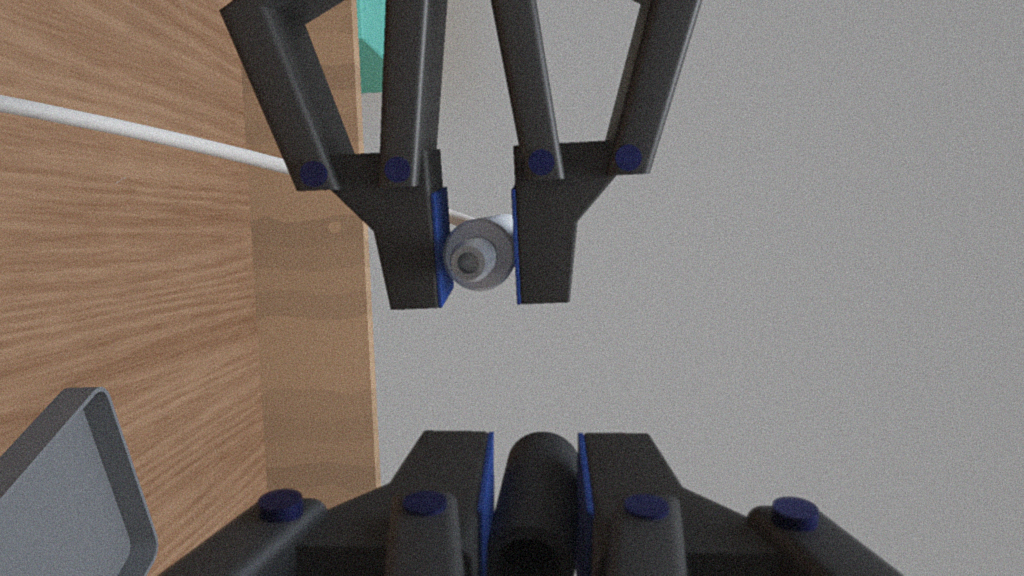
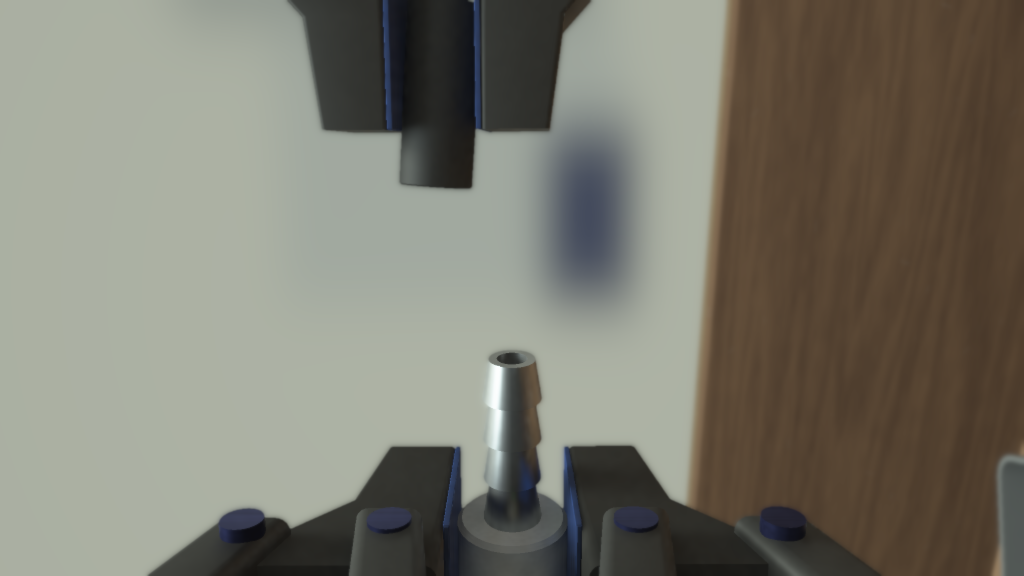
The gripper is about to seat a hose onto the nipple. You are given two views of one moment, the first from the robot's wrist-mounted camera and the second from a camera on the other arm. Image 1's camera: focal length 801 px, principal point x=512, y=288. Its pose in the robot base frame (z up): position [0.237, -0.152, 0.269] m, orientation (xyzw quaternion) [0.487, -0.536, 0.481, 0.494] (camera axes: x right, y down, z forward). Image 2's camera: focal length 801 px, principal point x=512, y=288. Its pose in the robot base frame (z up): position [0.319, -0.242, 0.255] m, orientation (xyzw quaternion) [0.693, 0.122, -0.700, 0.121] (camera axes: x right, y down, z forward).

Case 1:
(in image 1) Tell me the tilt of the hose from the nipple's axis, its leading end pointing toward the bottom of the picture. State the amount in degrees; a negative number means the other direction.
-9
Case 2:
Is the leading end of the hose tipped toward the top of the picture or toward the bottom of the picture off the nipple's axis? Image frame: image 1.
Up
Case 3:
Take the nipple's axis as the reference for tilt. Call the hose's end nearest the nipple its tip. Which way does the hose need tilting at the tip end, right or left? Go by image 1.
Left
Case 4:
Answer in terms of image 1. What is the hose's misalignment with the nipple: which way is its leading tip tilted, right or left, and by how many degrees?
Right, 4 degrees
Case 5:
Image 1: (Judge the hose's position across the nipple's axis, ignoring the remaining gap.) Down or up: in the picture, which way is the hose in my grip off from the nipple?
down
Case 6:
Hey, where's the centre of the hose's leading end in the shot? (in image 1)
x=543, y=464
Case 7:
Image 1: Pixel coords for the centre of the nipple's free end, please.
x=468, y=262
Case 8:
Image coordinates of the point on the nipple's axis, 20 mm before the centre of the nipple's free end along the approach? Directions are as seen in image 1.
x=454, y=273
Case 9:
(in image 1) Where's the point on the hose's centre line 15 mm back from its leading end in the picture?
x=535, y=518
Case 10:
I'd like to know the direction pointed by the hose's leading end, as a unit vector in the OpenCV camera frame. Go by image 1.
[0.11, -0.25, 0.96]
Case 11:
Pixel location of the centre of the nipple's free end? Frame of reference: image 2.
x=512, y=358
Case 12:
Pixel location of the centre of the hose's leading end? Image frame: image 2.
x=435, y=187
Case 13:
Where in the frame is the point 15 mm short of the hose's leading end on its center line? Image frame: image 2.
x=441, y=81
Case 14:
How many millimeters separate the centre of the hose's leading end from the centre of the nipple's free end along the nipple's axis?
14.9 mm
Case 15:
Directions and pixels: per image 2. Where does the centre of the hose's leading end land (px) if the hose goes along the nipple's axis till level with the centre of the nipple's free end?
x=438, y=284
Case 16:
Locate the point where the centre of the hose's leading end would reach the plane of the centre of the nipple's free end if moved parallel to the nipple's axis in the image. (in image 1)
x=544, y=435
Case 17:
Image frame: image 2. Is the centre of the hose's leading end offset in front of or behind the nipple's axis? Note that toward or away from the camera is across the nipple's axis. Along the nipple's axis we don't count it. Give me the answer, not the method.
Behind
